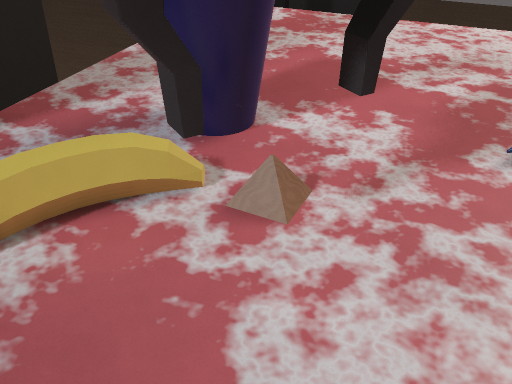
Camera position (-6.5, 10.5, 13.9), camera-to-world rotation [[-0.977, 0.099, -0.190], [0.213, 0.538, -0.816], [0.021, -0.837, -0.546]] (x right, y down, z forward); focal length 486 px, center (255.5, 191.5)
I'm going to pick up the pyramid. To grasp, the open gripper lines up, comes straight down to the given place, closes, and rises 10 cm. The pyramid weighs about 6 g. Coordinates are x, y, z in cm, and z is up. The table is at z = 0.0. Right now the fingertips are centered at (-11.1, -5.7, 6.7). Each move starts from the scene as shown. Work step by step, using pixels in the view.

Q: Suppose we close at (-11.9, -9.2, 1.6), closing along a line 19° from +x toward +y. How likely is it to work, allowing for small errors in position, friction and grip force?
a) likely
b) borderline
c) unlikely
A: Open fingertips: (210, 193) and (327, 158)
Their height above the table: 1.6 cm
Way in: clear.
The fingers overlap it by 0.9 cm from their tips.
They meet a corner or a slope.
That's too steep for friction to hold.
Answer: c

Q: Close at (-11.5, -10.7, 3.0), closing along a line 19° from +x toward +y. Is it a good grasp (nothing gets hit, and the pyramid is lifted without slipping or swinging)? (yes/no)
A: Open fingertips: (196, 151) and (313, 122)
Their height above the table: 3.0 cm
Way in: clear.
Between the pads: nothing. They close 1.1 cm short of it.
Answer: no

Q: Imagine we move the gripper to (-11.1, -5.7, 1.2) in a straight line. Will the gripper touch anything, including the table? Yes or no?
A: Path of the gripper's tip: (278, 106) to (272, 225)
Height above the table: 6.7 cm to 1.2 cm
Nothing is in the way.
Answer: No

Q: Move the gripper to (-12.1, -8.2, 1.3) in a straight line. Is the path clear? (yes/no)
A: Path of the gripper's tip: (278, 106) to (280, 190)
Height above the table: 6.7 cm to 1.3 cm
Nothing is in the way.
Answer: yes
